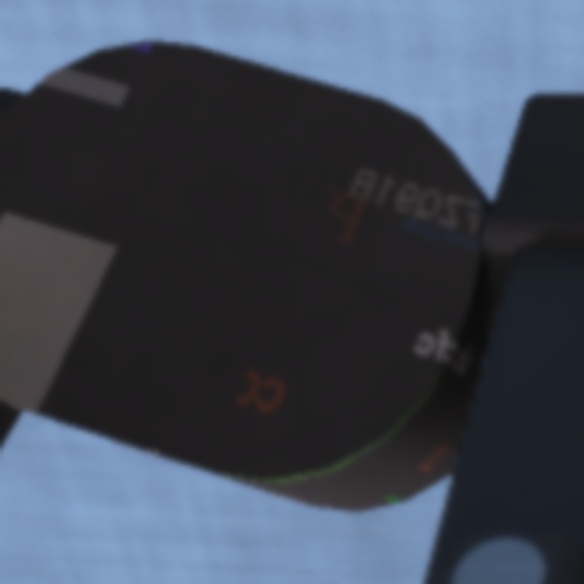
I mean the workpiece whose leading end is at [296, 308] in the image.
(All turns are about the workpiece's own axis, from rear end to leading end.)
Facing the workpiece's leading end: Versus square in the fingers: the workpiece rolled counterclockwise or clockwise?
counterclockwise
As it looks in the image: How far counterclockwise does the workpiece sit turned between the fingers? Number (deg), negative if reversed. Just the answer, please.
-15
